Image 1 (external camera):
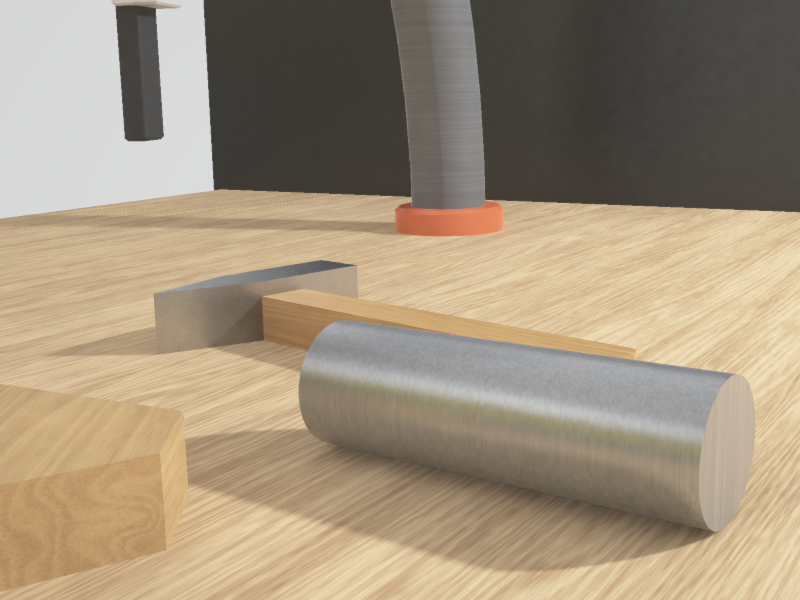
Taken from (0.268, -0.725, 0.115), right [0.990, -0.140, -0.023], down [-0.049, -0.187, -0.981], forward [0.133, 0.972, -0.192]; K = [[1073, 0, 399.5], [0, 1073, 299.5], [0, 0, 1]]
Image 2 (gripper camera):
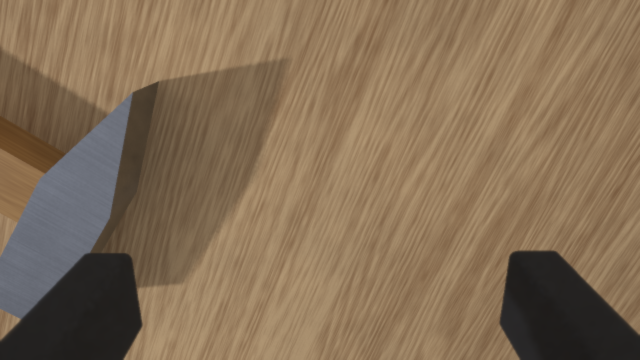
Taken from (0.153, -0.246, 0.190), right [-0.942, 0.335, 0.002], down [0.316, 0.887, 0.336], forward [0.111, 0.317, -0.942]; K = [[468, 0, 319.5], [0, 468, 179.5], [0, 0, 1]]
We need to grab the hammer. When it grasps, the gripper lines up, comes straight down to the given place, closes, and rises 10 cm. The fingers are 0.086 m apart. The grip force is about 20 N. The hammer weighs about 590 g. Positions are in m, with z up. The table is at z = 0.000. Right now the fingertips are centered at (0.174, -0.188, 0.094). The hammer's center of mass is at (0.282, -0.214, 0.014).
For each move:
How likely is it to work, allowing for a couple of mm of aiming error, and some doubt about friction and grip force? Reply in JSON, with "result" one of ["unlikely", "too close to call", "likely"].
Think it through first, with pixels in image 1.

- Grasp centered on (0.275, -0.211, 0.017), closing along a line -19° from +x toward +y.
Open fingertips: (187, 297) and (357, 300)
Their height above the table: 0.017 m
Way in: clear.
The fingers overlap it by 0.011 m from their tips.
Width at the pads: 0.058 m
Once gripped, the pads press on it about 35° from head-on.
Weight: about 590 g
Center of mass: (285, 305), 0.005 m horizontally from the middle of where it's gripped
The pads can hold that.
Answer: {"result": "likely"}
